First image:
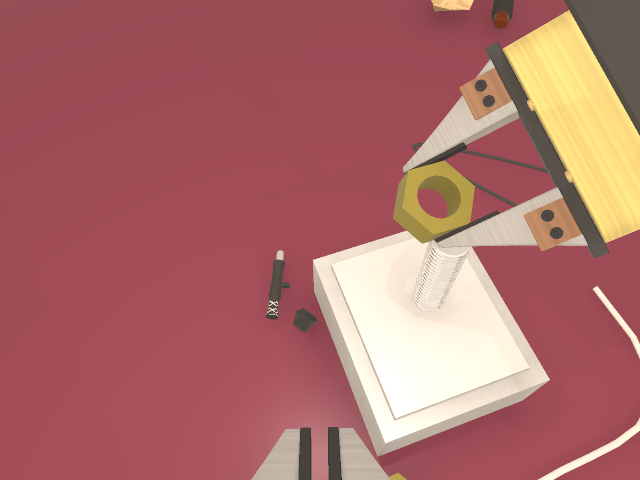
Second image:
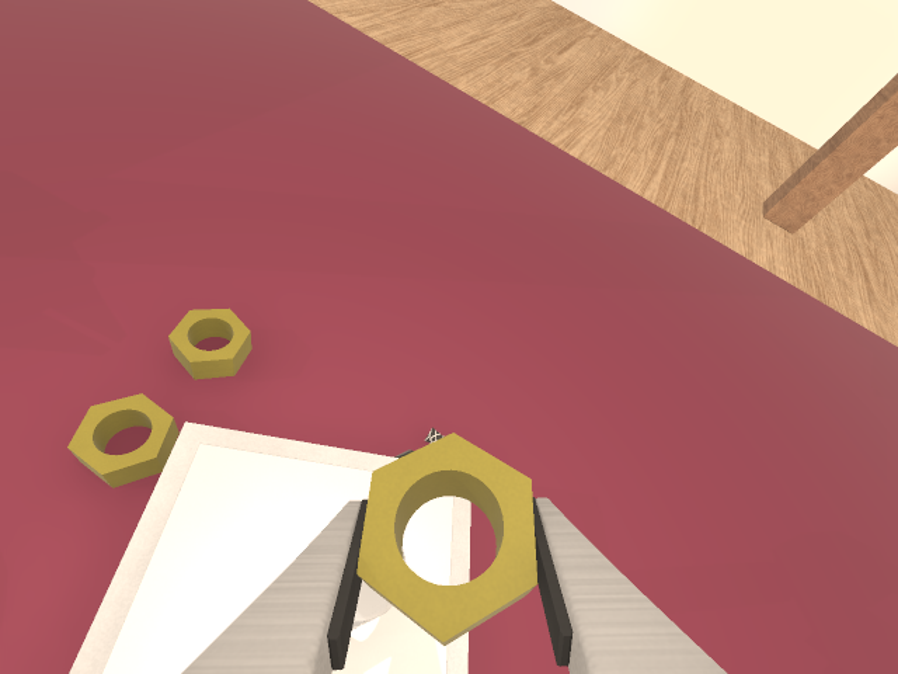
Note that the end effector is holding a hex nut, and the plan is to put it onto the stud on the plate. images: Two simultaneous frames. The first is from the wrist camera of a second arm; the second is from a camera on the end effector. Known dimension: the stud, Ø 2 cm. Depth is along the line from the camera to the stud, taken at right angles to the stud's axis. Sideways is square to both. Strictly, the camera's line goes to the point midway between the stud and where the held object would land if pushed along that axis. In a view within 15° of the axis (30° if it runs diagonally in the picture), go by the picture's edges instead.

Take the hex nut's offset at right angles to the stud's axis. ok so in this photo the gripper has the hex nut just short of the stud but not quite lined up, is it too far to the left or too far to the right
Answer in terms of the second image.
too far to the right
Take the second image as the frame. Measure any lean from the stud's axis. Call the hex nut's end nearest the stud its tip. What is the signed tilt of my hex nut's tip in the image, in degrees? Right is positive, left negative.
18°
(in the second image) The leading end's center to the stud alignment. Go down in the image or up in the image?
down
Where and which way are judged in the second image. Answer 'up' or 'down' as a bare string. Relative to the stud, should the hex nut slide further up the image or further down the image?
down
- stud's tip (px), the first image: (451, 239)
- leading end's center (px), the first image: (427, 208)
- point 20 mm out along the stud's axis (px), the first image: (461, 216)
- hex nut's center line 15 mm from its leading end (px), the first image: (437, 198)
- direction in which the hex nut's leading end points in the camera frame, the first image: [-0.12, 0.25, 0.96]
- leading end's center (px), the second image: (449, 543)
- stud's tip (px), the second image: (362, 567)
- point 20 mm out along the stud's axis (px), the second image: (380, 546)
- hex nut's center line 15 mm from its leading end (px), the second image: (449, 526)
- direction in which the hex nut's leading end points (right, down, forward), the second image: [0.00, 0.60, 0.80]
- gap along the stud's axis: 5.2 mm
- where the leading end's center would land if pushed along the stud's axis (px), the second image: (442, 548)
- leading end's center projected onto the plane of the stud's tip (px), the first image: (425, 214)
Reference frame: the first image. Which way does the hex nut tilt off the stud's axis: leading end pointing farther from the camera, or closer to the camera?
farther
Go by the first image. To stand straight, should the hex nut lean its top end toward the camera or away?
away
